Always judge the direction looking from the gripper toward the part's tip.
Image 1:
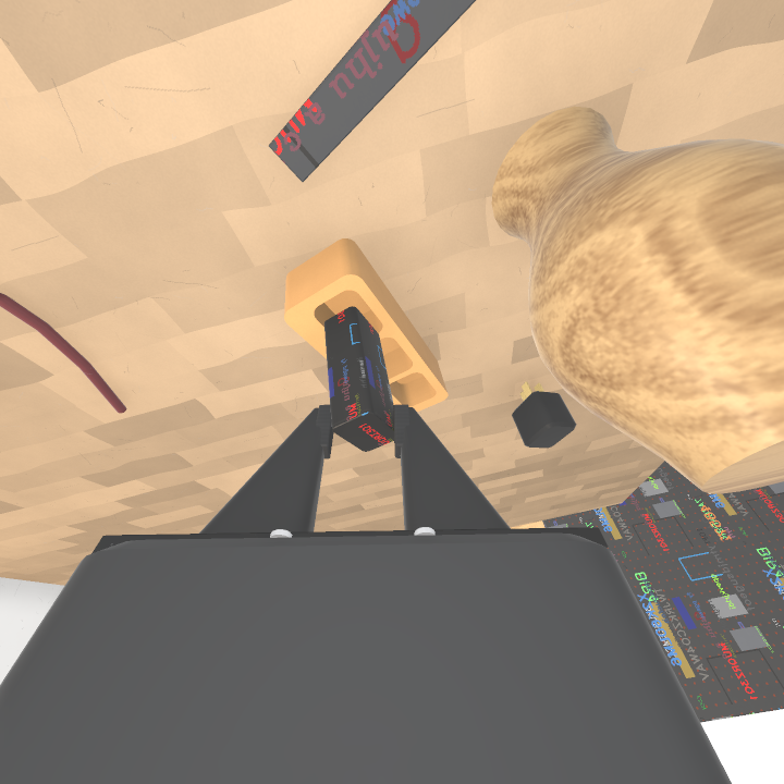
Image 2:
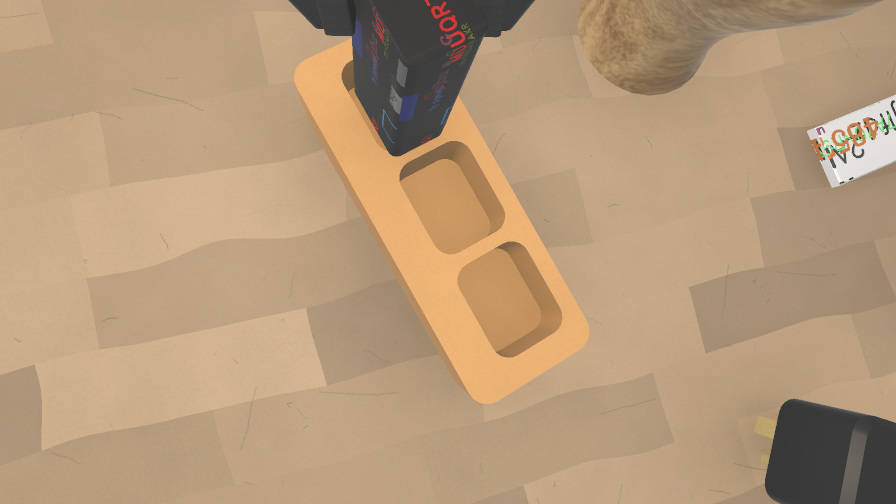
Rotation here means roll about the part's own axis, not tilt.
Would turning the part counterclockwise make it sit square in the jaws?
No
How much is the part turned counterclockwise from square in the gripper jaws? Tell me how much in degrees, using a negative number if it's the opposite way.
30
